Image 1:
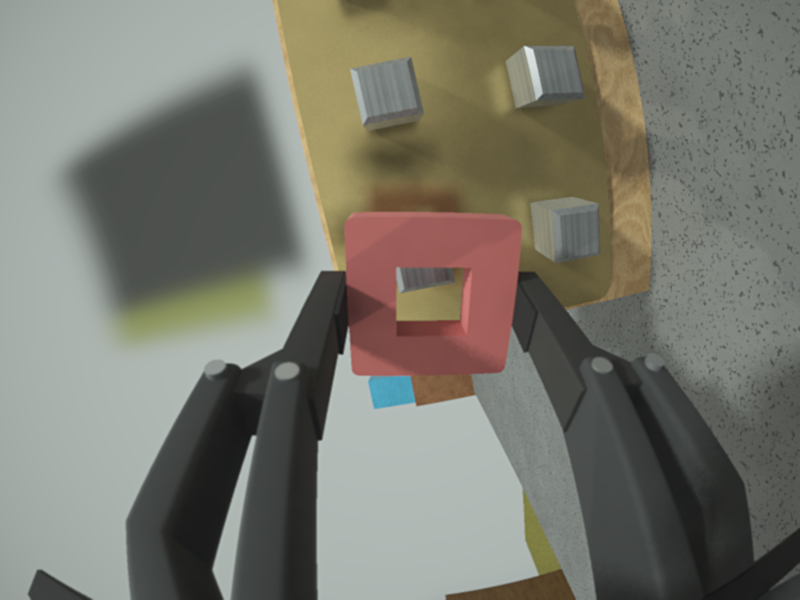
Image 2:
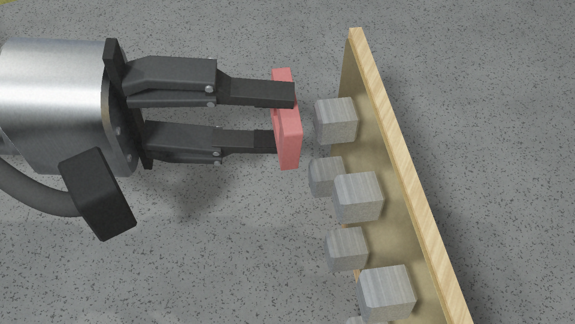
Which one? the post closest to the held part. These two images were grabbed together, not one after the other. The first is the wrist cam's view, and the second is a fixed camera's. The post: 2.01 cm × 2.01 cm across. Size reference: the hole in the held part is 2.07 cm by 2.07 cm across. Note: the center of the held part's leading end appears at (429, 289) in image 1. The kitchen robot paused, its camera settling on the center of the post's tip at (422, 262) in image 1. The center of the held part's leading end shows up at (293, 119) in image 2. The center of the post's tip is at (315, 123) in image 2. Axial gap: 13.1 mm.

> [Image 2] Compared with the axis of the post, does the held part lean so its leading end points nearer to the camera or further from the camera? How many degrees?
0°

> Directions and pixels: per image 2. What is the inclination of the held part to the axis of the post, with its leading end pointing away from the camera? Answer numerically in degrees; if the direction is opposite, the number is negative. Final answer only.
0

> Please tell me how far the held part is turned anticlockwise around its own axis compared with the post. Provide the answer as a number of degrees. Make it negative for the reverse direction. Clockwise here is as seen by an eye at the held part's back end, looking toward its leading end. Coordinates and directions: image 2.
-12

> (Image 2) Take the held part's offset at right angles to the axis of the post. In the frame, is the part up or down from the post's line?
It's up from the line in the frame.

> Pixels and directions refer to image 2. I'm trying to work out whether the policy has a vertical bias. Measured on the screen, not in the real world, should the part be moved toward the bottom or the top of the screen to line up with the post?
Bottom

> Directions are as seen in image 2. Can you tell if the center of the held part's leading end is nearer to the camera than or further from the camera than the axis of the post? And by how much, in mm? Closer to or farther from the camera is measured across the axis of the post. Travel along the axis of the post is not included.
3.4 mm further

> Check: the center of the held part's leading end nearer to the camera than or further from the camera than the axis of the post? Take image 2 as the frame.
Further

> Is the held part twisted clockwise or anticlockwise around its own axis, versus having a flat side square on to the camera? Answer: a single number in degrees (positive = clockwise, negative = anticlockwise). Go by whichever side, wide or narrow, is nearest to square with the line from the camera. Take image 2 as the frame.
-30
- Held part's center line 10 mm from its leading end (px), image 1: (432, 301)
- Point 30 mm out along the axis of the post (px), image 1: (432, 294)
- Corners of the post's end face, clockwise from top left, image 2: (314, 104), (319, 123), (317, 140), (312, 122)
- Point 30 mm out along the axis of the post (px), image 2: (268, 127)
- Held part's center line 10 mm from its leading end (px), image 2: (278, 121)
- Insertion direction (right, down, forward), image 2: [0.99, -0.11, 0.12]
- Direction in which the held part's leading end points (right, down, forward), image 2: [0.99, -0.12, 0.12]
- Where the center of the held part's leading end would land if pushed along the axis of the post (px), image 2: (314, 117)
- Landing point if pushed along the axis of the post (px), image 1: (425, 276)
